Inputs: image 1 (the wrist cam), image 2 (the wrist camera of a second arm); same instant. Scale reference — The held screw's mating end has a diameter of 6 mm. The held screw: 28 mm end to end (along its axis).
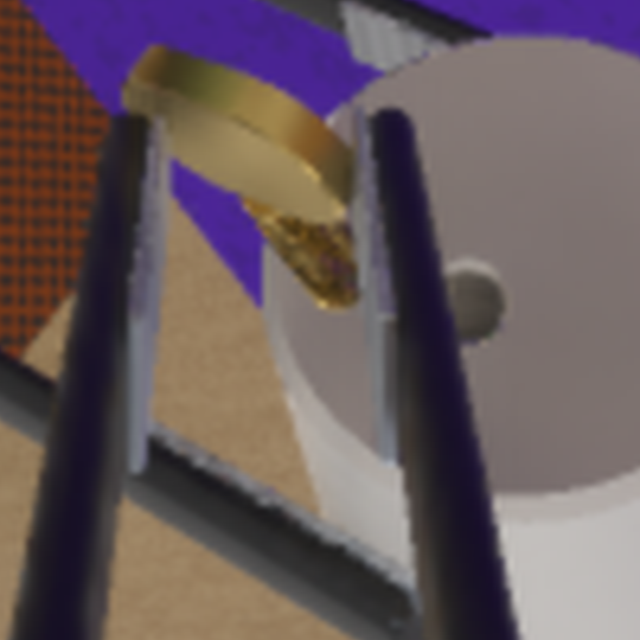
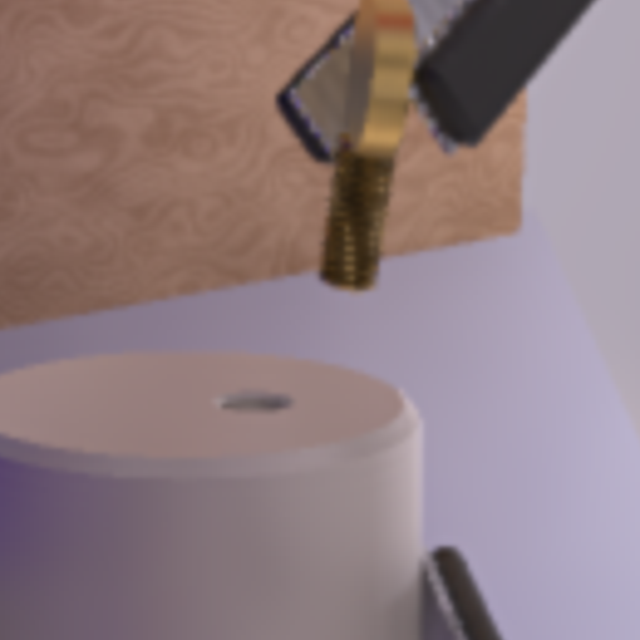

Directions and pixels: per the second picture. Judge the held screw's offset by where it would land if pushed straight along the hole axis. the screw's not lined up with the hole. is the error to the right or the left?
to the right
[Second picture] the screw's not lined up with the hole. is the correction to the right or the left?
to the left
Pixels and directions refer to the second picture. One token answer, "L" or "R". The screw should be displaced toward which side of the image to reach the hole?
L
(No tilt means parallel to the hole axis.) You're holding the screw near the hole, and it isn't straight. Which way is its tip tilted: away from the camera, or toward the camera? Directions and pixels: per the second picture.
away
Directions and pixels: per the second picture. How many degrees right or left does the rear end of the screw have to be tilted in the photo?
8° left.
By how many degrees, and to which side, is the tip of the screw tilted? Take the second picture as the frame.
8° to the left
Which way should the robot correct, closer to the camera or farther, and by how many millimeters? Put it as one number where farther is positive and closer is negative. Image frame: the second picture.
+4.3 mm
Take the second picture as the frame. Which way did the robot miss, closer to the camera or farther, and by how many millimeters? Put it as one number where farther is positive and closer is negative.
-4.3 mm
